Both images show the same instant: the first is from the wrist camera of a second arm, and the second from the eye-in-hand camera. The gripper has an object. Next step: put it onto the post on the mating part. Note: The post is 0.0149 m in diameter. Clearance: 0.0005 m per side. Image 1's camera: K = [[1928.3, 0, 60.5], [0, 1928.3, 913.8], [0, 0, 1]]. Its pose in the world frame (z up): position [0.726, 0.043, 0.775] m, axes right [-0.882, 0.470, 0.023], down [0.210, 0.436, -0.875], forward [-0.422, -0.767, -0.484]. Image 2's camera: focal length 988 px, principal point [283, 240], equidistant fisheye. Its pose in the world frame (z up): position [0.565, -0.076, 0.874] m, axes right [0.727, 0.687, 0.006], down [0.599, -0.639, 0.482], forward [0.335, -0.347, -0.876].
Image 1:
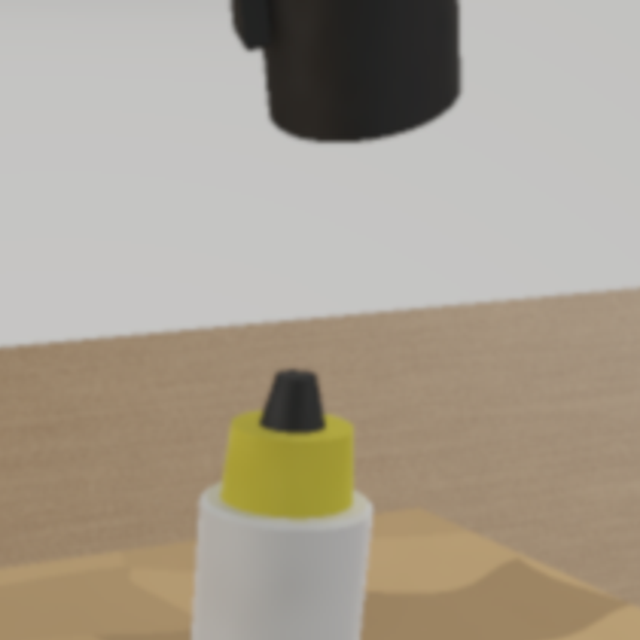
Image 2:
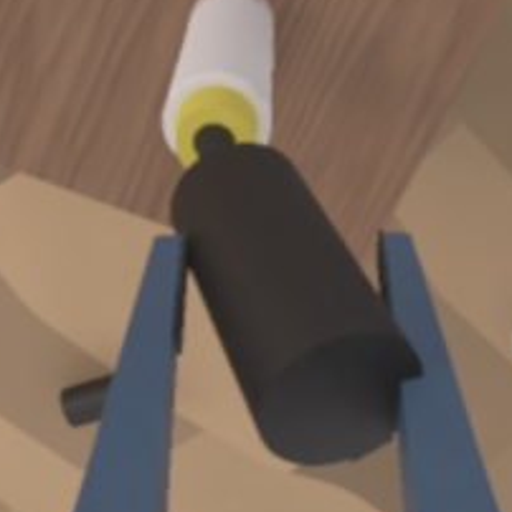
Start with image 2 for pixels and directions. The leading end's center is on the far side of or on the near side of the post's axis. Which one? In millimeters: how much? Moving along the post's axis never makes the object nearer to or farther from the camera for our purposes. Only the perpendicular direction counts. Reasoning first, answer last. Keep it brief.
Image 2: leading end at [236, 201], post at [212, 156]
Image 1: leading end at [364, 103], post at [296, 374]
Let g be the gap along the axis, d the offset away from image 2's camera, and s the offset to the right in image 2
s ≈ 4.4 mm
In image 2 it looks 5.7 mm out along the axis: 0.41 g + 0.91 d - 0.03 s = 5.7
In image 1 it looks 25.9 mm out along the axis: 0.97 g + 0.07 d - 0.21 s = 25.9
Solving: g = 28.1 mm, d = -6.3 mm
=> Near side, 6.3 mm
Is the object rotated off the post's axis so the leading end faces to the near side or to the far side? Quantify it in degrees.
Near side, 4°
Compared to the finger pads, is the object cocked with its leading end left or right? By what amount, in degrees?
Left, 18°
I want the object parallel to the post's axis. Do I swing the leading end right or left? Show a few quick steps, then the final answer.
Leading end at [236, 201]
30 mm back along its center line: [308, 338]
If it were straight, that would be at [226, 324]
The difference has a component of 84.2 px right
At about 8.96 px/mm, that's 84.2 / 8.96 = 9.4 mm
Its back end leans asin(9.4 / 30) = 18° that way, so its leading end points left
=> Right
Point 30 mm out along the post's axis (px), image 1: [321, 73]
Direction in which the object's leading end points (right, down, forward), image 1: [0.17, 0.71, 0.68]
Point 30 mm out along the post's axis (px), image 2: [199, 244]
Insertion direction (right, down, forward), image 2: [-0.01, -0.48, 0.88]
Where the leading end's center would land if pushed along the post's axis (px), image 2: [242, 124]
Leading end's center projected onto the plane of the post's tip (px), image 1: [337, 390]
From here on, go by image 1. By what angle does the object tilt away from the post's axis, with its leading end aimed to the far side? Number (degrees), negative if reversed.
16
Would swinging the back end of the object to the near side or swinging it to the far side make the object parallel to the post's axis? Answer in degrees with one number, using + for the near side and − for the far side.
-16
